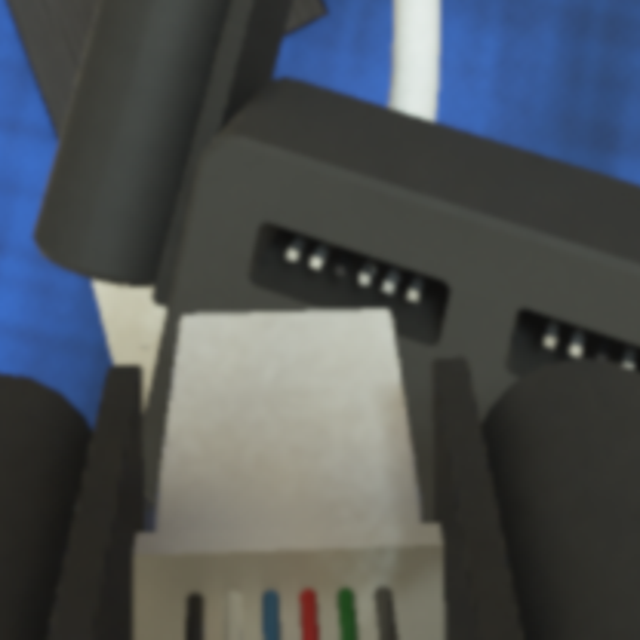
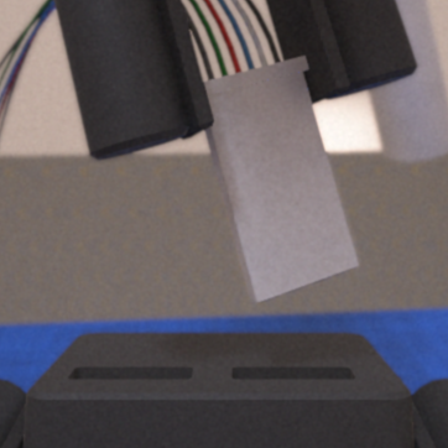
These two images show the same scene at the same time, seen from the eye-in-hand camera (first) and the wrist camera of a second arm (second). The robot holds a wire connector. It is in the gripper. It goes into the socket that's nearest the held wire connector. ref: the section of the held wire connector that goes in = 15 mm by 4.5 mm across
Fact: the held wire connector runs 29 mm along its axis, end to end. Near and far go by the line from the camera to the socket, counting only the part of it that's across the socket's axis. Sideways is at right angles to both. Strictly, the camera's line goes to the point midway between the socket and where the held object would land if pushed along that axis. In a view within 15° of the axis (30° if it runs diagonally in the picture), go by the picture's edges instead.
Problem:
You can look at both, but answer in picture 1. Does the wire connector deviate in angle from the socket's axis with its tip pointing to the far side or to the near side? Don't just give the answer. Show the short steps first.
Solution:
Tip at (286, 342)
20 mm back along its center line: (288, 499)
If it were straight, that would be at (195, 498)
The difference has a component of 46.0 px to the near side
At about 15.91 px/mm, that's 46.0 / 15.91 = 2.9 mm
Its rear end leans asin(2.9 / 20) = 8° that way, so its tip points to the far side
Final answer: Far side

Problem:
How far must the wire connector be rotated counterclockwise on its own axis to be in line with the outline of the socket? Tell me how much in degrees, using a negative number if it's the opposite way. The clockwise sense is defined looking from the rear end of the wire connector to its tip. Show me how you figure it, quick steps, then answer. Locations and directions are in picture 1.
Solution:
Across its tip, its midline runs from (181, 345) to (391, 339)
Matched to the socket, that would run from (183, 320) to (388, 363)
So it's rolled about 13° counterclockwise
Final answer: -13

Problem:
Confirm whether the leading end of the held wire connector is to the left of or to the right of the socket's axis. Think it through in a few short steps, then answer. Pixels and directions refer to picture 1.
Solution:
Tip at (286, 342), socket at (347, 283)
Gap along the axis ≈ 11.1 mm
Pushed straight in, it lands at (324, 276)
Its miss has a component of 23.6 px left
Scale that way ≈ 13.19 px/mm
Offset = 23.6 / 13.19 = 1.8 mm
Final answer: Left

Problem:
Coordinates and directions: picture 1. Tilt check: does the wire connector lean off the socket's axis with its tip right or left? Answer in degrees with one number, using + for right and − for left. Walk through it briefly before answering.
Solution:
Tip at (286, 342)
20 mm back along its center line: (288, 499)
If it were straight, that would be at (195, 498)
The difference has a component of 82.0 px right
At about 17.5 px/mm, that's 82.0 / 17.5 = 4.7 mm
Its rear end leans asin(4.7 / 20) = 14° that way, so its tip points left
Final answer: -14
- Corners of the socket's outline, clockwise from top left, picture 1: (260, 218), (452, 283), (438, 349), (246, 283)
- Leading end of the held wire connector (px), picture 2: (304, 282)
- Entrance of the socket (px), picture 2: (292, 373)
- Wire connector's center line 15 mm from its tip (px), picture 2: (273, 172)
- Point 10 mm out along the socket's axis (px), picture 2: (290, 291)
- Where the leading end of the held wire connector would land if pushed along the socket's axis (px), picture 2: (306, 372)

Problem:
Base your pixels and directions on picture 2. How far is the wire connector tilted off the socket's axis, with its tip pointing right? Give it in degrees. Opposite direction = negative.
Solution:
15
